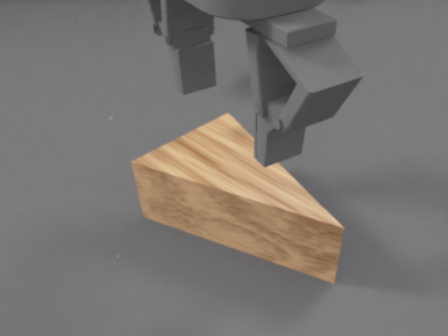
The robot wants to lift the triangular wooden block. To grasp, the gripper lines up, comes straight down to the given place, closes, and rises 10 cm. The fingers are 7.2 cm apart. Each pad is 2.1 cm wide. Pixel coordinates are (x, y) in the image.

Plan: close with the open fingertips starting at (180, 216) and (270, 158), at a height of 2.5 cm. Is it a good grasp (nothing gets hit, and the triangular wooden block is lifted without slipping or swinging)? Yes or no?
Yes
